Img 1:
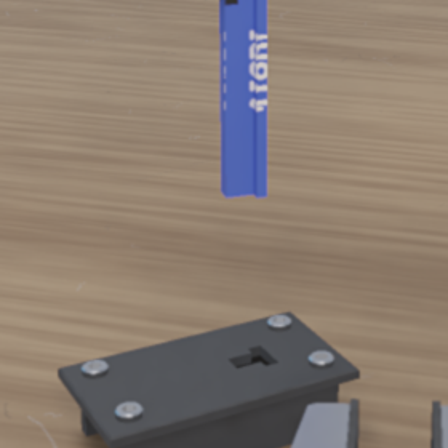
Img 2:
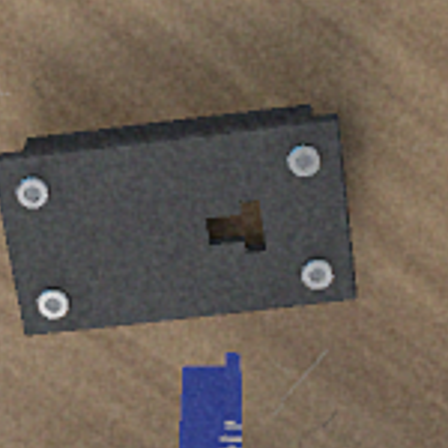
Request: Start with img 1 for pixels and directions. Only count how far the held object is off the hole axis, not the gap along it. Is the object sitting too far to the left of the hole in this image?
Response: Yes

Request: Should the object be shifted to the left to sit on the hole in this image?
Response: No

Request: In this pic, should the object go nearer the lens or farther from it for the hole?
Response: Farther

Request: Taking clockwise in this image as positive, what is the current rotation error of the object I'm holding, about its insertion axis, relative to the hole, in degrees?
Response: +8°

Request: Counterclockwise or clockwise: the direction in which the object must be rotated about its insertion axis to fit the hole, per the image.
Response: counterclockwise
